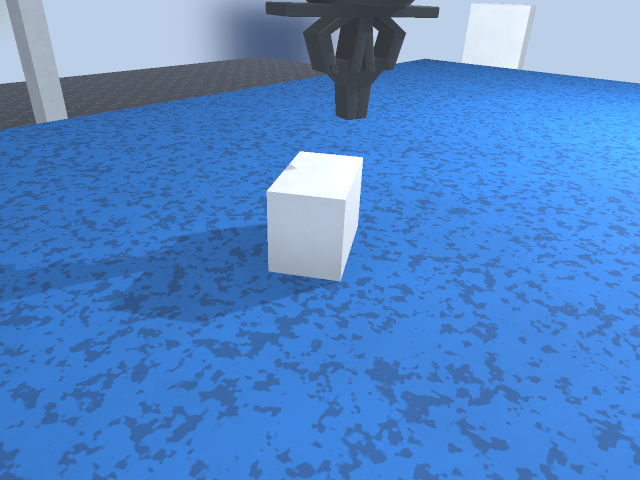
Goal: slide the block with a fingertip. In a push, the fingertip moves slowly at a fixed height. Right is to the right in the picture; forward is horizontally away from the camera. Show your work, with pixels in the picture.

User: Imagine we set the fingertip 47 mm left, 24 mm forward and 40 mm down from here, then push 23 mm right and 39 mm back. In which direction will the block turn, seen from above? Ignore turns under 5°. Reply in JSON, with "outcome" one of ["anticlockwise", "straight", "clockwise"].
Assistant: Center of mass: (318, 211)
Path: (278, 164) to (309, 185)
Looking along the push, its line passes 1 mm left of the center of mass.
The fingertip meets that side 48° from head-on, so it slides along it, and the force ends up left of the center of mass.
That turns it clockwise.
Answer: {"outcome": "clockwise"}
